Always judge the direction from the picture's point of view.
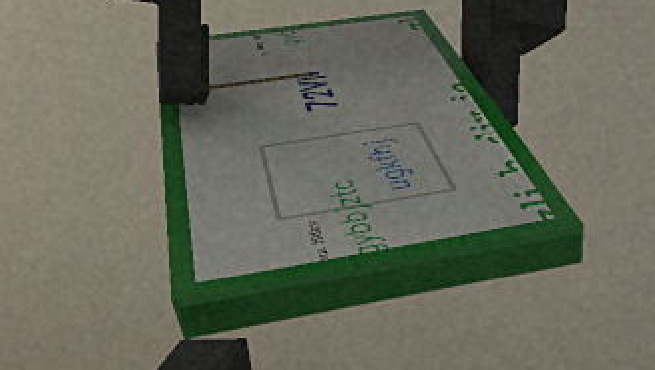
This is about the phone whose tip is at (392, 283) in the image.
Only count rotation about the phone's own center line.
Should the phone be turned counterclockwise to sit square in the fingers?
no
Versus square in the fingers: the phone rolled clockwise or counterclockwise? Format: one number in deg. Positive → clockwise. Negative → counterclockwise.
-15
